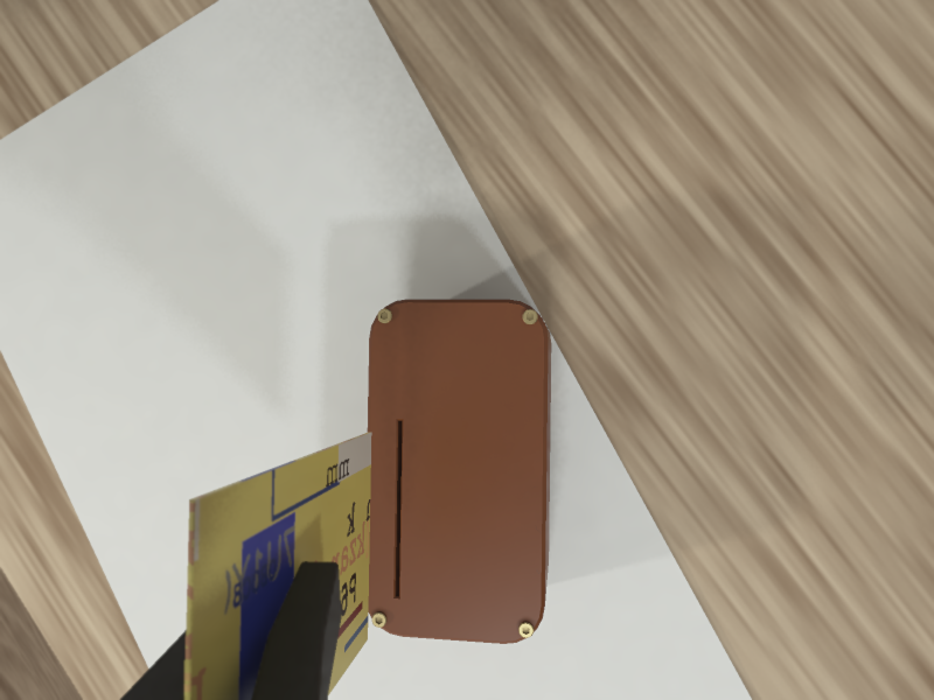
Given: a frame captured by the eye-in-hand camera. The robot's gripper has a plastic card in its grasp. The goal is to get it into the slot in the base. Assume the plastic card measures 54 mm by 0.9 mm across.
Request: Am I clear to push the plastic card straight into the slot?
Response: Yes. It's lined up and straight, so guide it straight in.
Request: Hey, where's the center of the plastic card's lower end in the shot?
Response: (368, 535)
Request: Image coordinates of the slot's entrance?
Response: (398, 508)
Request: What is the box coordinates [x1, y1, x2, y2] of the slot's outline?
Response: [394, 423, 401, 593]
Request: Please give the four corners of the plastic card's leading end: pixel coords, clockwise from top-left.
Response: (368, 437), (371, 437), (368, 633), (364, 633)
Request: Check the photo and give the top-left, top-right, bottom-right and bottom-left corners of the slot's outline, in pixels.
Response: (397, 423), (401, 423), (398, 593), (394, 593)
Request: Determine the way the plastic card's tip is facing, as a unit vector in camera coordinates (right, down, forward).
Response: [0.13, 0.03, 0.99]
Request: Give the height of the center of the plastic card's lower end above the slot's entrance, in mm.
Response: 31.9
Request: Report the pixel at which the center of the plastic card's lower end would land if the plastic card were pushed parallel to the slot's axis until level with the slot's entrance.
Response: (398, 508)
